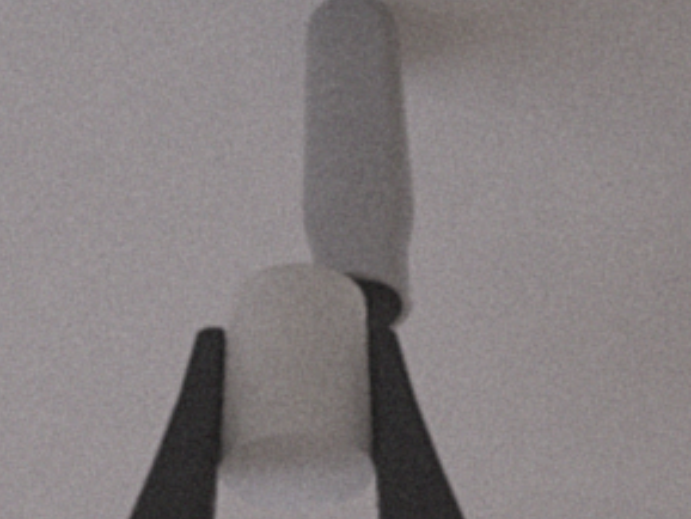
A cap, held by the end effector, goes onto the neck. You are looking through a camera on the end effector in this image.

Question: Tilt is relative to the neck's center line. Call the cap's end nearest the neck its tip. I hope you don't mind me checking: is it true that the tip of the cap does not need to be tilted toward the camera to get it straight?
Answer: Yes

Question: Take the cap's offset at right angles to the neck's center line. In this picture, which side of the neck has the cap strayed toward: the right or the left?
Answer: It has strayed toward the left.

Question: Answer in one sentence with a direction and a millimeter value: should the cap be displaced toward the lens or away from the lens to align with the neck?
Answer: It should be displaced 3 mm away from the lens.

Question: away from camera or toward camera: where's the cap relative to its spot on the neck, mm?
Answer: toward camera, 3 mm
